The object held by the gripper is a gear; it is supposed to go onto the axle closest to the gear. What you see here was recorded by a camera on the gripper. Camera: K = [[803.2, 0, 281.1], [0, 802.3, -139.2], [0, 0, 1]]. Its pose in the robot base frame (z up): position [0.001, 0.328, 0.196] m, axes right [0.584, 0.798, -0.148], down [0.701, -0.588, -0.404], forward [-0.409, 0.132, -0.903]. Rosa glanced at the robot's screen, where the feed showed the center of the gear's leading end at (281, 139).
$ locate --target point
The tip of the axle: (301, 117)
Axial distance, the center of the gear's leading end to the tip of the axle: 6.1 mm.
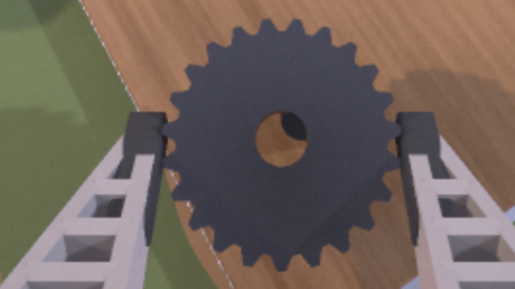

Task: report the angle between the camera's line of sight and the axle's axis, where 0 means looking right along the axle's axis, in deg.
12.4°

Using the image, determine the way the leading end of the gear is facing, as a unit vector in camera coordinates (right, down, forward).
[0.00, 0.36, 0.93]

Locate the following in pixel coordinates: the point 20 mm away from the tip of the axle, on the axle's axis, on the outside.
(277, 111)

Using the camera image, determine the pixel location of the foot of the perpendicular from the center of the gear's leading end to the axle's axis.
(294, 115)

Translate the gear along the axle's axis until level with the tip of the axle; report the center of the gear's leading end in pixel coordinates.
(288, 140)

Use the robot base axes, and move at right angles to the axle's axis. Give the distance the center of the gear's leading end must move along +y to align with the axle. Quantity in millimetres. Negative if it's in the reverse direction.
4.5

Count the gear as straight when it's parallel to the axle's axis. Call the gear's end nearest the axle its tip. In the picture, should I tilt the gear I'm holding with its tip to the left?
No

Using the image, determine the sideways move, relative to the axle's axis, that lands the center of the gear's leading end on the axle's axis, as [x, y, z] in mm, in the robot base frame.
[-1.9, 4.5, 0.4]

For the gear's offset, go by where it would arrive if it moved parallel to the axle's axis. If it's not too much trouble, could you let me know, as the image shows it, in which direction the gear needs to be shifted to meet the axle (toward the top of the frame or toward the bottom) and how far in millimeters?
Toward the top of the frame, 4.3 mm

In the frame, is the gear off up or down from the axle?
down

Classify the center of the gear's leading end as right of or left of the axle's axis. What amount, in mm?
Left, 2.5 mm

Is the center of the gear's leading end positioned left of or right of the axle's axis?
Left

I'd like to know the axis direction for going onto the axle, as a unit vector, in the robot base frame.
[0.01, 0.10, -0.99]

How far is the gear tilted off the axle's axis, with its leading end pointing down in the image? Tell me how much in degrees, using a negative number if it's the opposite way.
0.4

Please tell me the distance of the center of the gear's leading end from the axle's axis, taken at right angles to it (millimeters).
4.9 mm
